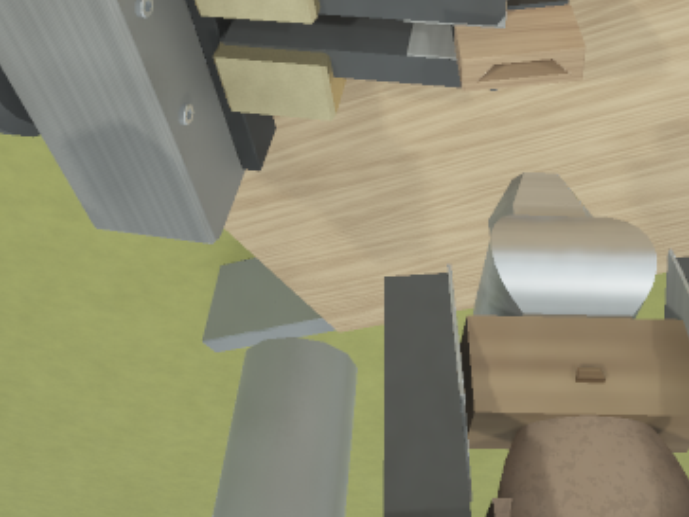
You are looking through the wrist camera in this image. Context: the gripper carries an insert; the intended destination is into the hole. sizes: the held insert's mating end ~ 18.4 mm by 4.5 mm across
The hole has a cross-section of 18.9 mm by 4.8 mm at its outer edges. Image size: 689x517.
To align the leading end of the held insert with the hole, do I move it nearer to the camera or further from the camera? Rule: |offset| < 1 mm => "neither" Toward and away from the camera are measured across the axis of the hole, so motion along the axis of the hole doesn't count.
Further
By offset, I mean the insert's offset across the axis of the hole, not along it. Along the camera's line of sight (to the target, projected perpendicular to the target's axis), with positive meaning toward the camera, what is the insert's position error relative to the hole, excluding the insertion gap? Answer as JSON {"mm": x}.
{"mm": 5.3}
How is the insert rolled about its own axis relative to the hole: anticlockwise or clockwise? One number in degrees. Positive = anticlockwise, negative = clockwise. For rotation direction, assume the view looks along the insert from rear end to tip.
-7
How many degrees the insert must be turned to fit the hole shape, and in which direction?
7° counterclockwise
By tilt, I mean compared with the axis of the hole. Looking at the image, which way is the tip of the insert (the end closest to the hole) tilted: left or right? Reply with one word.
right
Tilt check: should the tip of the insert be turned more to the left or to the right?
left
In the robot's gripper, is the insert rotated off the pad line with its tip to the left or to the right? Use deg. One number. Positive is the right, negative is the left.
1
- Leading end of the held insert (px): [539, 176]
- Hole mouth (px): [523, 71]
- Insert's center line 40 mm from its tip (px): [586, 440]
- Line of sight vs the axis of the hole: 49°
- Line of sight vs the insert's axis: 56°
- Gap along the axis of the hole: 28.1 mm
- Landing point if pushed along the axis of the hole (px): [509, 56]
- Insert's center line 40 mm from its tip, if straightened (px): [602, 438]
